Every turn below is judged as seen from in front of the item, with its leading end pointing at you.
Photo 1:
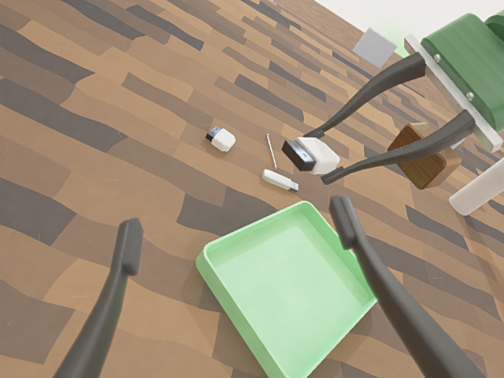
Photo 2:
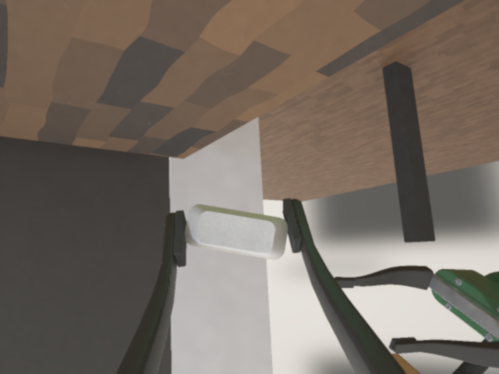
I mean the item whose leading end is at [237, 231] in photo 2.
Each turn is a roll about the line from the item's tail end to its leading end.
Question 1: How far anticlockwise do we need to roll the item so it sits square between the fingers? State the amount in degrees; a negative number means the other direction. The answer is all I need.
-16

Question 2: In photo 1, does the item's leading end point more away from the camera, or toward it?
Toward
